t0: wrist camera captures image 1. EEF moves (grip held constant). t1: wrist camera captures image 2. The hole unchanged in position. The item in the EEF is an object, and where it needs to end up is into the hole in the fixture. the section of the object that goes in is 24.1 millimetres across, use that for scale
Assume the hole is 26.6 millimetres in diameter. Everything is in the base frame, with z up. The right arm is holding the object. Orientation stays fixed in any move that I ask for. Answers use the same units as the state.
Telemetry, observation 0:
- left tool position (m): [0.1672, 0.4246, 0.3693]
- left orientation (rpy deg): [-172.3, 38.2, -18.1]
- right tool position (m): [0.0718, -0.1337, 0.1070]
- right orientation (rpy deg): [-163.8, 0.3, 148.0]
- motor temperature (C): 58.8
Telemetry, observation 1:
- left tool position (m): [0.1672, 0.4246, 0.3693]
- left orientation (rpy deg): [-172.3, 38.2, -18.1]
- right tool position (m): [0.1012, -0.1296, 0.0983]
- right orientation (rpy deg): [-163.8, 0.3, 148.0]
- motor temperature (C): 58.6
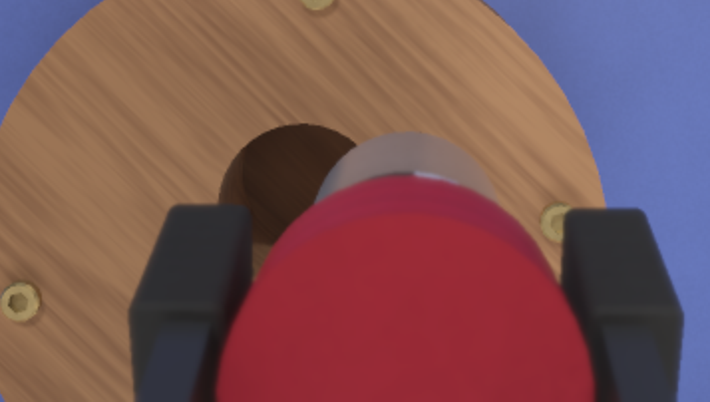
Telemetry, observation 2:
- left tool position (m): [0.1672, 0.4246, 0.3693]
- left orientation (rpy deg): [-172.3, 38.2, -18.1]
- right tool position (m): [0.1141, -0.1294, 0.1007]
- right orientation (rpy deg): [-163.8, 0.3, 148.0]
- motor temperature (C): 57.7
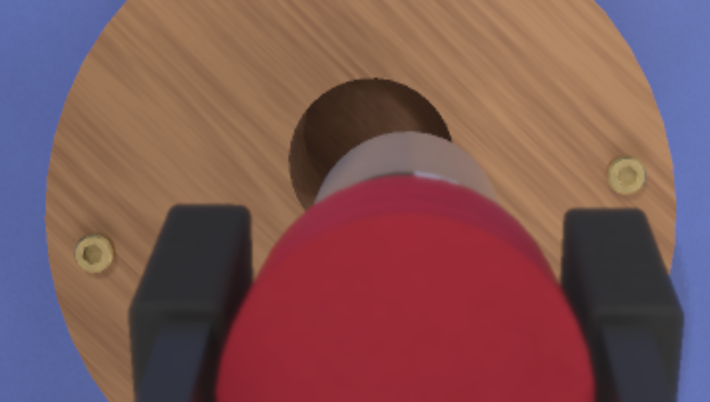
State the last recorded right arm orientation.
[-163.8, 0.3, 148.0]
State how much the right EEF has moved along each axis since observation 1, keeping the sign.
[0.0129, 0.0002, 0.0024]
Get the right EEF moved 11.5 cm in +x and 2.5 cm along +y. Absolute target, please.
[0.2291, -0.1044, 0.1007]
